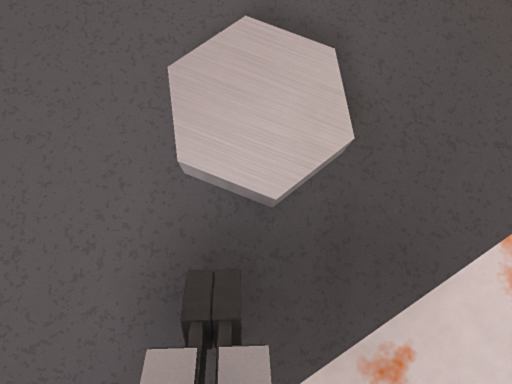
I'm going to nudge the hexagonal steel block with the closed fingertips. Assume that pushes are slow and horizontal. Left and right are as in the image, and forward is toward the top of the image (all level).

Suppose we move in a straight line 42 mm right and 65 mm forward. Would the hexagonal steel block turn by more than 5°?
Yes.
